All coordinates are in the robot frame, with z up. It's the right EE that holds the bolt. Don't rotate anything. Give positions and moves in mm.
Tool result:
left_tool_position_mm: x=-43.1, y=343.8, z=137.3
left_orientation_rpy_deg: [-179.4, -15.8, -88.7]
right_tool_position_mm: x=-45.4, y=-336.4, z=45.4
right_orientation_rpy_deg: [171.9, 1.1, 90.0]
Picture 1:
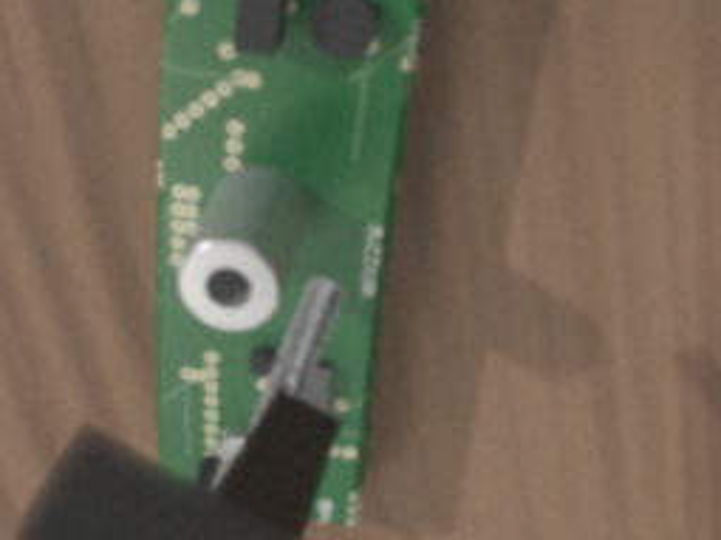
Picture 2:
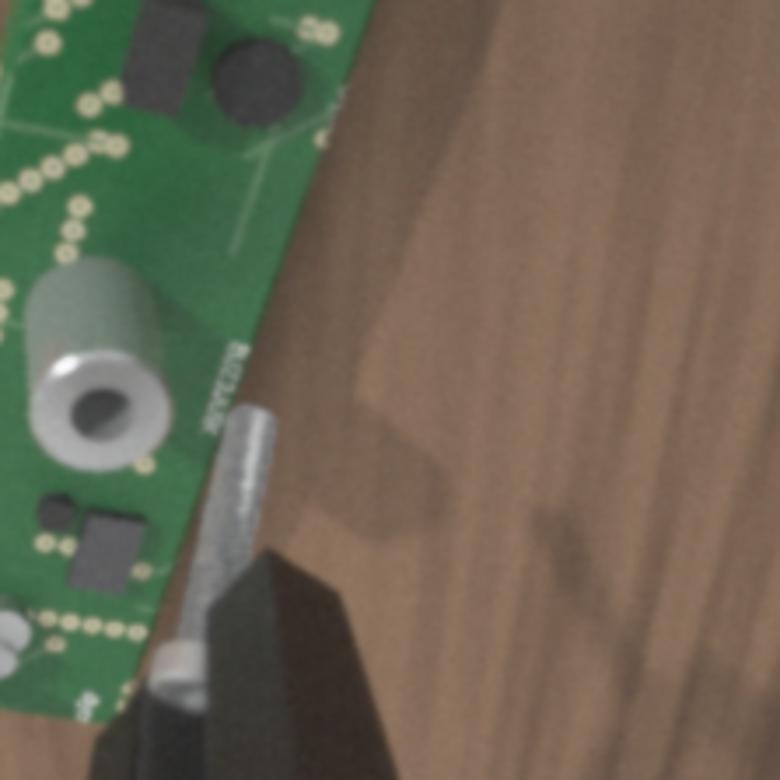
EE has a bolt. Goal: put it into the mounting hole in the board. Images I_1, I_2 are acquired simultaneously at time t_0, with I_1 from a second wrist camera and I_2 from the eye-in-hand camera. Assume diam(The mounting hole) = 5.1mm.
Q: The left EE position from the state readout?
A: x=-43.1, y=343.8, z=137.3
